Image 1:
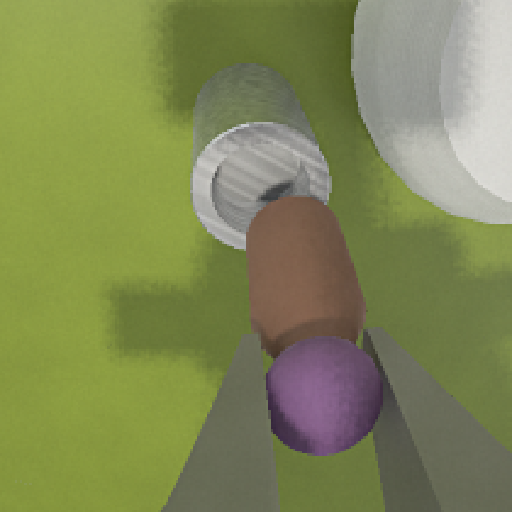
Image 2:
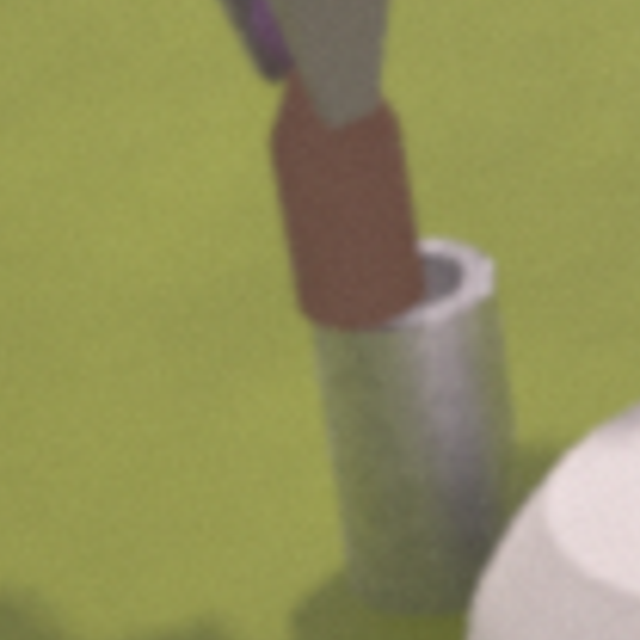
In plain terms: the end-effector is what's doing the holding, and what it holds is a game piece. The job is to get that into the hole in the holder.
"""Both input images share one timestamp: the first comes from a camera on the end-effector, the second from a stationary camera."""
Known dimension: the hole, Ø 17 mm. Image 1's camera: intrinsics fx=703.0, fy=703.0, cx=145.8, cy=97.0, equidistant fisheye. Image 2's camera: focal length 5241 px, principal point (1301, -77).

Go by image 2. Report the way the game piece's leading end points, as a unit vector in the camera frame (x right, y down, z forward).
[0.08, 0.90, 0.42]

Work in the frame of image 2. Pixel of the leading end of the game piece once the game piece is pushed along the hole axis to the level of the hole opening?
(366, 319)

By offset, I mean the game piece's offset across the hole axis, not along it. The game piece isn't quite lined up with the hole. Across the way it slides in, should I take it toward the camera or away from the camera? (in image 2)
away

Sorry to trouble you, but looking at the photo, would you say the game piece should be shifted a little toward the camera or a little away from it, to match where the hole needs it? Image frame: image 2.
away

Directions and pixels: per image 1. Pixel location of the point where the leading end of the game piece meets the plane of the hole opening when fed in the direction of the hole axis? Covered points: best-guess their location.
(292, 231)

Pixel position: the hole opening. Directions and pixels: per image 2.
(400, 282)

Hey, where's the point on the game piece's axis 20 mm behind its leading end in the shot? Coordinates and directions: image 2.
(339, 161)

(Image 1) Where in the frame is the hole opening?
(260, 190)

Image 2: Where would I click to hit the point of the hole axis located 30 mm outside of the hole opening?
(369, 75)

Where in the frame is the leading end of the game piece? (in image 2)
(363, 300)

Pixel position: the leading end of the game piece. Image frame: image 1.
(293, 238)

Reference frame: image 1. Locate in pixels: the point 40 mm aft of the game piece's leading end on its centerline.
(321, 390)

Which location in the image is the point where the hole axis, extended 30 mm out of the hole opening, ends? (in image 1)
(276, 280)

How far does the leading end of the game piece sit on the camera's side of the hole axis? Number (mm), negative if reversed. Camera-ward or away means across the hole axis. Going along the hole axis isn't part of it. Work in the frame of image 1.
-9.0

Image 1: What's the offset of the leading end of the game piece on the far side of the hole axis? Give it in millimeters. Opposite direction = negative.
+9.0

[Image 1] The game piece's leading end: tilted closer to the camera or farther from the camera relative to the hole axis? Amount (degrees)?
closer, 1°

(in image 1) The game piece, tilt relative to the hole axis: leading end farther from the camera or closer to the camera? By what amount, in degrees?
closer, 1°
